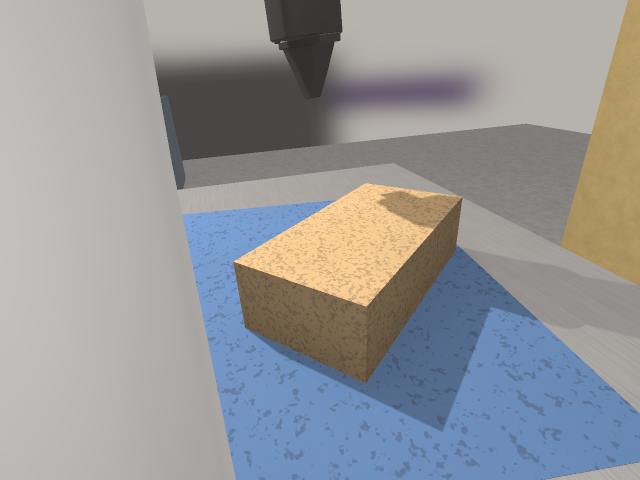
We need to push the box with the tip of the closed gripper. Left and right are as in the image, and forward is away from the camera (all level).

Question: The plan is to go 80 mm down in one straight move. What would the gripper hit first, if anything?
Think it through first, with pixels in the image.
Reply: Path of the gripper's tip: [312, 98] to [317, 182]
Height above the table: 152 mm to 72 mm
Nothing is in the way.
Answer: Nothing
